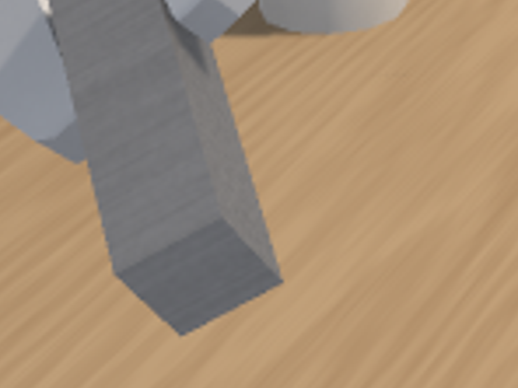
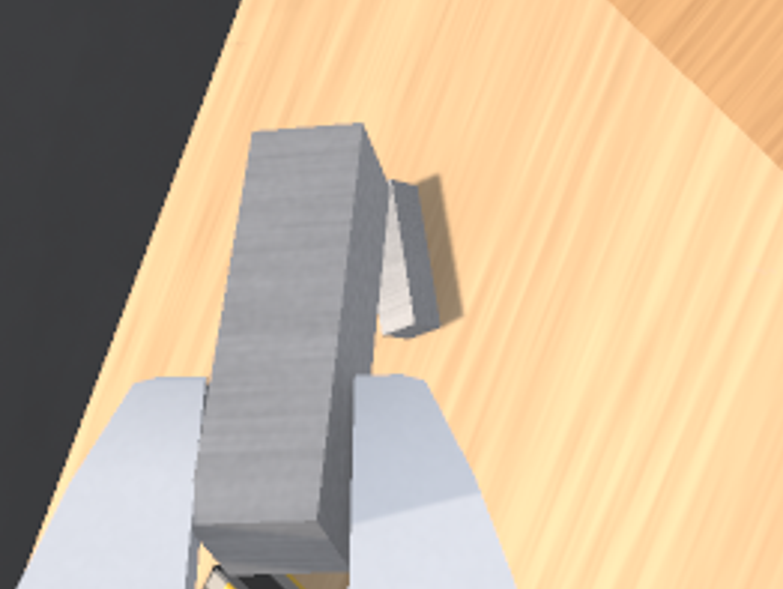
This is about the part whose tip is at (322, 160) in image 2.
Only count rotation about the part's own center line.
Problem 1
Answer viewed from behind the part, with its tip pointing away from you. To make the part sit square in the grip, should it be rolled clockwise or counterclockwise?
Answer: Clockwise
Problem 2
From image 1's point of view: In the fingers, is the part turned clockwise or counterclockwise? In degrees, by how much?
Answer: Clockwise, 13°
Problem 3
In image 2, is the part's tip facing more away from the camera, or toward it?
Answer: Away
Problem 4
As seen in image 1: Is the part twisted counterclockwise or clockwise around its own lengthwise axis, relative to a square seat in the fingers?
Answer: Clockwise
